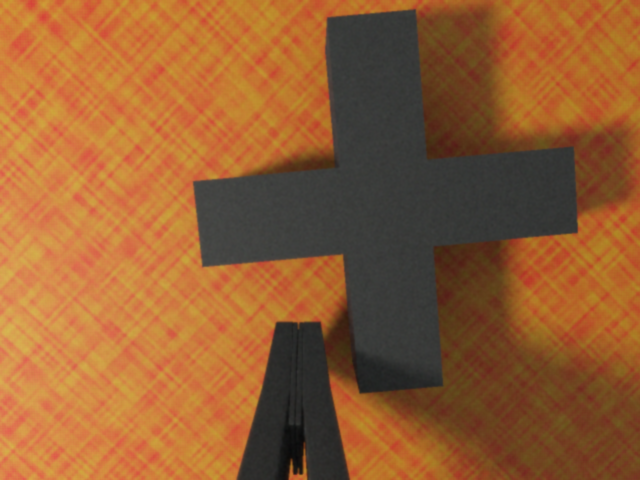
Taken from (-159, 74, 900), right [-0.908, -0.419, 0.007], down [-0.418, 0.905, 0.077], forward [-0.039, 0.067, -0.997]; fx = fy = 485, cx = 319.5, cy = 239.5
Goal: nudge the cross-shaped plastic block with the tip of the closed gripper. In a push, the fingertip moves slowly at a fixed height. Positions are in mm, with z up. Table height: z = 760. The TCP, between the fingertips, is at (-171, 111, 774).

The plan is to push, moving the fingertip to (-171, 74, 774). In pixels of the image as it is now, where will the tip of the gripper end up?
(358, 222)

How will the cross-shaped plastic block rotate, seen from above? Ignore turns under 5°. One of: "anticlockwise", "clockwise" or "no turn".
no turn
